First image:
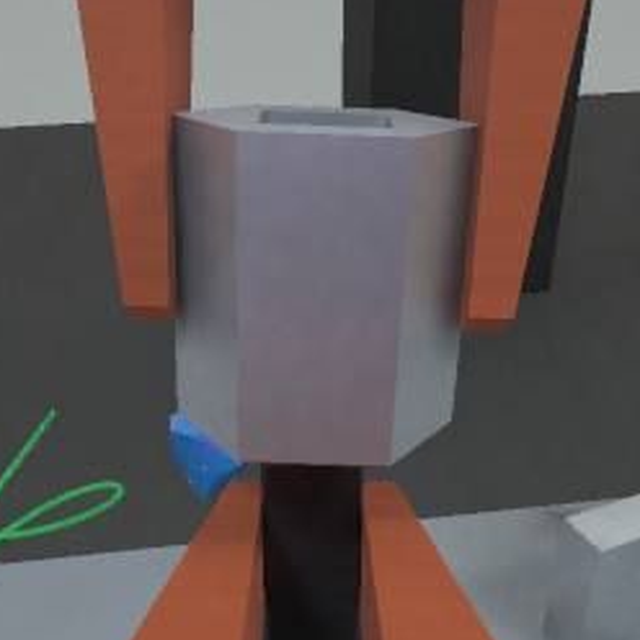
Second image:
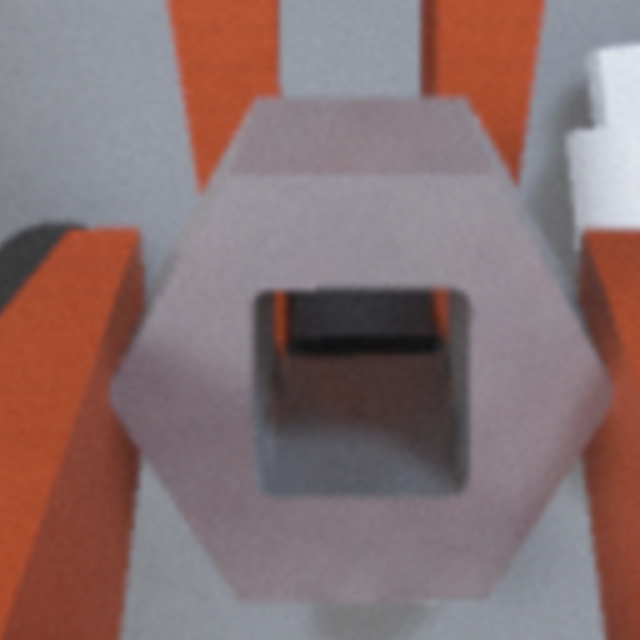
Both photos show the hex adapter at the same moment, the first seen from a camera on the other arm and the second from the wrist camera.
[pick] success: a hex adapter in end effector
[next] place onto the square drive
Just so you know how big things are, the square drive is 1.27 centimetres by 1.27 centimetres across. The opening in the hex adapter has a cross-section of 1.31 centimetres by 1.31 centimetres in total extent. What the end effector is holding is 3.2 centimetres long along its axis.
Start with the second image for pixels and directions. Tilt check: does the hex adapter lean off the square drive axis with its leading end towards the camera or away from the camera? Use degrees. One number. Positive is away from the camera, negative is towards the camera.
+1

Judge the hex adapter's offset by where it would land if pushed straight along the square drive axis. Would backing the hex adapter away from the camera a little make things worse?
No

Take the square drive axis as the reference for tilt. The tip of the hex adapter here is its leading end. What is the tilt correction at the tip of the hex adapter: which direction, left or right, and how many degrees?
Left, 2°

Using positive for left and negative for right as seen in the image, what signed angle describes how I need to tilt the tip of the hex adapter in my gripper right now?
2°

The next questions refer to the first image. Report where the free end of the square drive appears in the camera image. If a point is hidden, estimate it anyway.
[312, 390]

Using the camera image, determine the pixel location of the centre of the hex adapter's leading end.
[314, 418]

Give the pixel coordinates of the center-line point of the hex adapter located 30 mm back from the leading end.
[324, 135]

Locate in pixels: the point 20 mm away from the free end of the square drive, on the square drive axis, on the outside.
[312, 224]

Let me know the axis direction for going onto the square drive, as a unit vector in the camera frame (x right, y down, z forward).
[0.00, 0.89, 0.46]

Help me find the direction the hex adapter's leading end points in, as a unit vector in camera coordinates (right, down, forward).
[-0.03, 0.88, 0.47]

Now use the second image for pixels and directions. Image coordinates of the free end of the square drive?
[366, 419]

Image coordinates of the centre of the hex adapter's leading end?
[361, 273]

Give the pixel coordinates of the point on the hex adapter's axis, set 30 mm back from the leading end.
[361, 386]

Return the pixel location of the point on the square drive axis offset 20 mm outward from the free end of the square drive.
[377, 513]

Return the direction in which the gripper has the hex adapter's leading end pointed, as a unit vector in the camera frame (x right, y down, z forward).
[0.00, -0.25, 0.97]

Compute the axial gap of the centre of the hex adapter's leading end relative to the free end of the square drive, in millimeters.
1 mm

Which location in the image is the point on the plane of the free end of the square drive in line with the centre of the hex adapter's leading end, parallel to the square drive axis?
[361, 271]

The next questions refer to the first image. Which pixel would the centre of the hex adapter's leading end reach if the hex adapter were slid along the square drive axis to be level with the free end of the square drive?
[314, 423]
